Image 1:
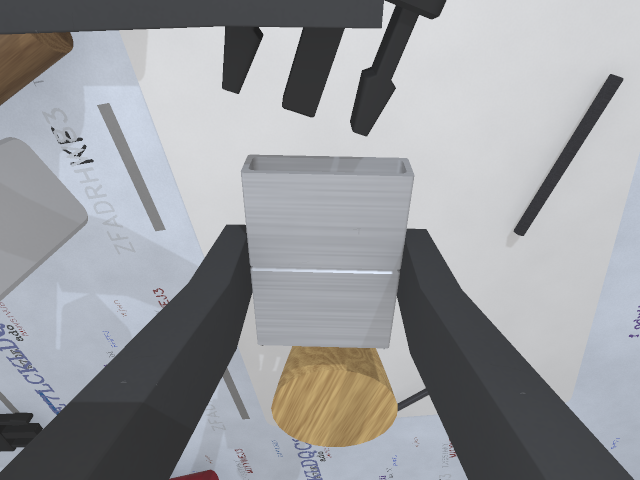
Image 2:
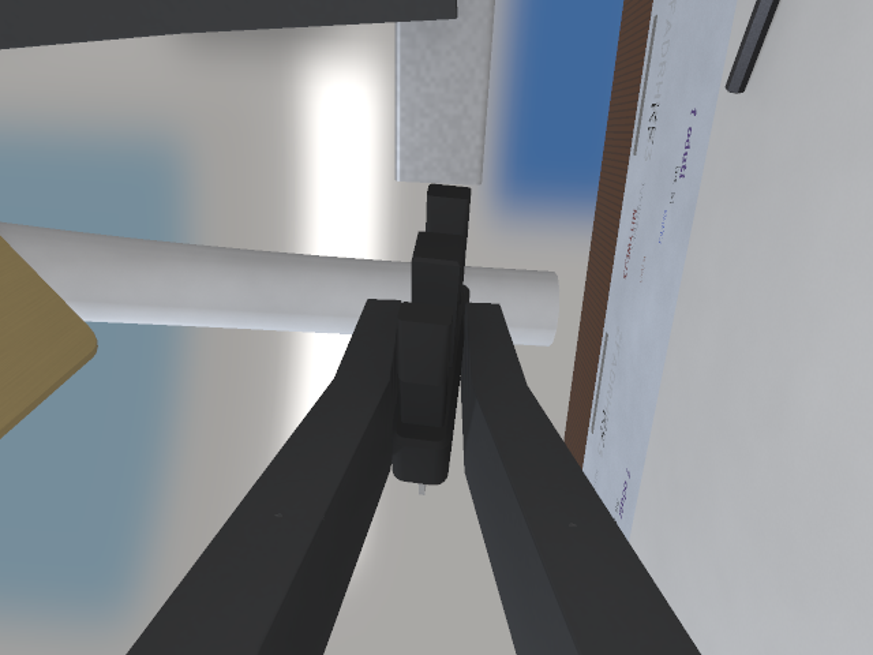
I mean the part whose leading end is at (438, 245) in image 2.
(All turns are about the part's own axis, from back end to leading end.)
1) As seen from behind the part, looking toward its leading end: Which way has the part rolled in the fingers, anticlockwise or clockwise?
Anticlockwise
